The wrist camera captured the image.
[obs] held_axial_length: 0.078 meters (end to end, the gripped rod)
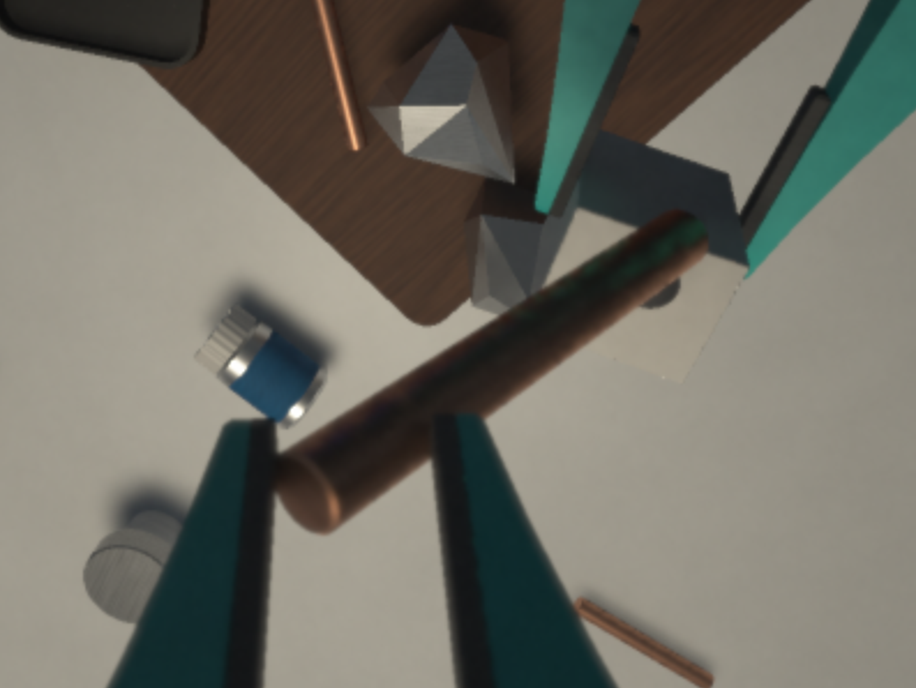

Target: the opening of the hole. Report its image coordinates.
(649, 283)
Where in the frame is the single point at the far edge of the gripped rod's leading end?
(681, 261)
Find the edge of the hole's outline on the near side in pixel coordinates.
(647, 258)
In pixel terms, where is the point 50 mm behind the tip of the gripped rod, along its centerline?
(477, 375)
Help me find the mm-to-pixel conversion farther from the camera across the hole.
5.6
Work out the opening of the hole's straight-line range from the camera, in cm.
15.5 cm
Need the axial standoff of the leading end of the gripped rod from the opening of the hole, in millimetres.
3.2 mm
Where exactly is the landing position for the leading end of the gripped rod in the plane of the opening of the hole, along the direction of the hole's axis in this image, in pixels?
(680, 227)
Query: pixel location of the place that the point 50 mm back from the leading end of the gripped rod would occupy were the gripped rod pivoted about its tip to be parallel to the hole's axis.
(704, 459)
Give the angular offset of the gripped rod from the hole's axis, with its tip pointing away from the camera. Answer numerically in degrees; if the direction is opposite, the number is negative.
9
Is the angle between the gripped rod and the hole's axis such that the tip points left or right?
Right
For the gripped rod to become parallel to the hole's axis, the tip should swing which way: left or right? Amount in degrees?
Left, 28°
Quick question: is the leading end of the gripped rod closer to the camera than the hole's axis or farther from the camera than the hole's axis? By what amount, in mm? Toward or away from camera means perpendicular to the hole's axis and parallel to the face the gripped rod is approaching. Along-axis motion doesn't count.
Closer, 9.4 mm
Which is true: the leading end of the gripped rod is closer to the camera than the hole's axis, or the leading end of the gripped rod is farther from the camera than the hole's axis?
Closer
